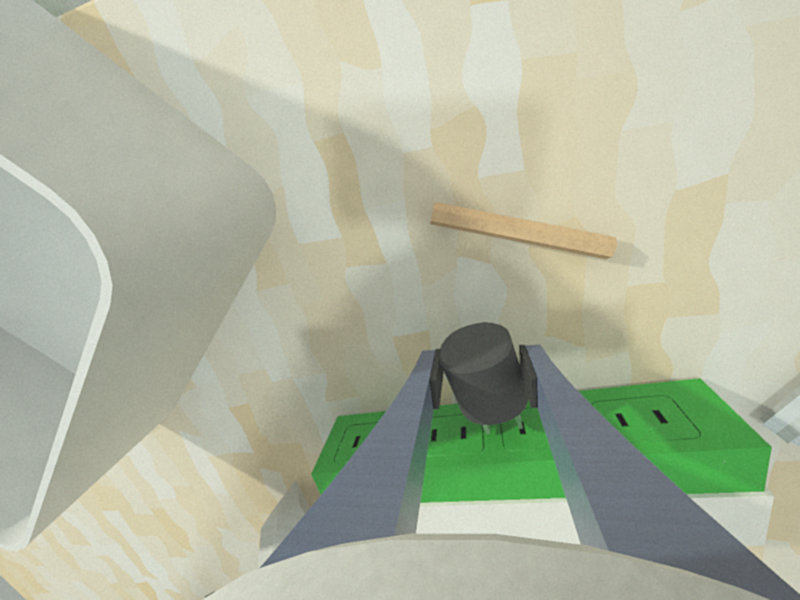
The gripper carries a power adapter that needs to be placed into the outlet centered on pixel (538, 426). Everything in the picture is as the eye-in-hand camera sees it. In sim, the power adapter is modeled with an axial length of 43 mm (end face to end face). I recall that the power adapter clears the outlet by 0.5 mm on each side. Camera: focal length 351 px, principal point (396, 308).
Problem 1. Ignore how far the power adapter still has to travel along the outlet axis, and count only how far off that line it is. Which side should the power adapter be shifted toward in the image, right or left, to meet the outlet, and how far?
Right, 13.1 mm

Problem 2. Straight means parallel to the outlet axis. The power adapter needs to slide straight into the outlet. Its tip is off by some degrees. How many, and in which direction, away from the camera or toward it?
7 degrees, away from the camera.

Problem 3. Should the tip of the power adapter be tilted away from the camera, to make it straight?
No

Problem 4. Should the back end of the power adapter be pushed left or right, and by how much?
Right, 6°
